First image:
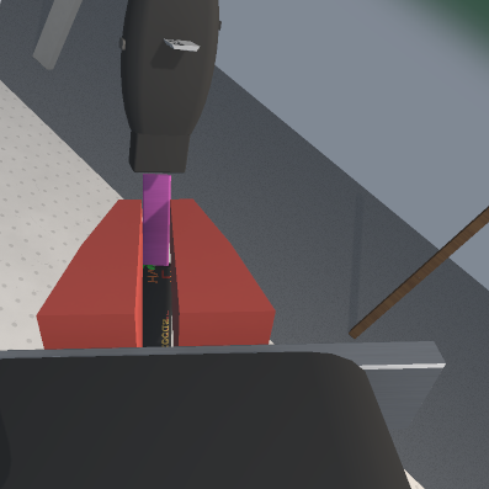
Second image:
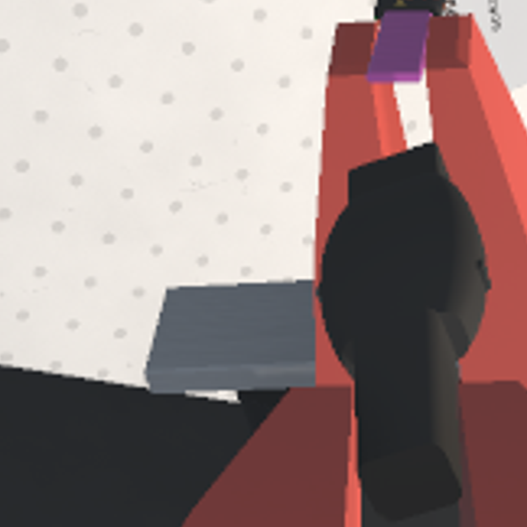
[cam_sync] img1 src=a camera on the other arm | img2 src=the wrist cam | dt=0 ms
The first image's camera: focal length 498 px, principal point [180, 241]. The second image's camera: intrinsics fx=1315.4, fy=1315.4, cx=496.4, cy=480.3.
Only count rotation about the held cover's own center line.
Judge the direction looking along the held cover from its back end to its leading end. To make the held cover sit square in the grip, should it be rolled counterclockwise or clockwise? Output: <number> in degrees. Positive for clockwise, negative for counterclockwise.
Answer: 19

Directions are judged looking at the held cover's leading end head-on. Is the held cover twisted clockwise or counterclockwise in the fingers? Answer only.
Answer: Clockwise

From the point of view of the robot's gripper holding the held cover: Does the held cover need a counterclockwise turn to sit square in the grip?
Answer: No
